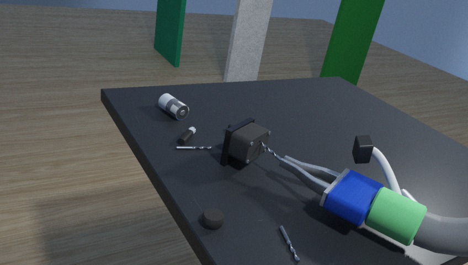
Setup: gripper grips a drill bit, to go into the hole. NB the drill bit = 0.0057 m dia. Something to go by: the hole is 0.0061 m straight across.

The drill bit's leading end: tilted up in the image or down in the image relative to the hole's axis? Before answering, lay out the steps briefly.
Leading end at (261, 142)
30 mm back along its center line: (273, 153)
If it were straight, that would be at (276, 150)
The difference has a component of 4.4 px down in the image
At about 0.61 px/mm, that's 4.4 / 0.61 = 7.2 mm
Its rear end leans asin(7.2 / 30) = 14° that way, so its leading end points up in the image
So: up
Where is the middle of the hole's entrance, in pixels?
(259, 142)
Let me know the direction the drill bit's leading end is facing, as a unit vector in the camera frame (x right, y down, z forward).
[-0.66, -0.59, 0.46]
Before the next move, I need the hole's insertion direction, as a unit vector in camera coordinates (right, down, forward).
[-0.81, -0.39, 0.44]
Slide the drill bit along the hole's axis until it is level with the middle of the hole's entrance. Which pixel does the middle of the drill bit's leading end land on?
(260, 142)
